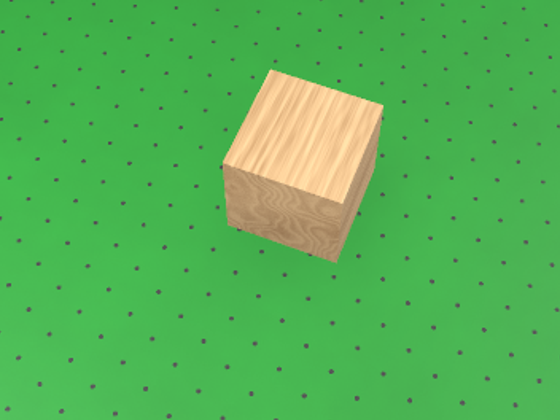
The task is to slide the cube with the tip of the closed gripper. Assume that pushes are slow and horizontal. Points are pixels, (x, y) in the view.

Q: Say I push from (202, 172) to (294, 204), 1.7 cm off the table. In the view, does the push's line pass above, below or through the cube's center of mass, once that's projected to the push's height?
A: Below it

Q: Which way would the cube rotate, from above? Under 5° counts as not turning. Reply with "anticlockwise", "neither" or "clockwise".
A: anticlockwise
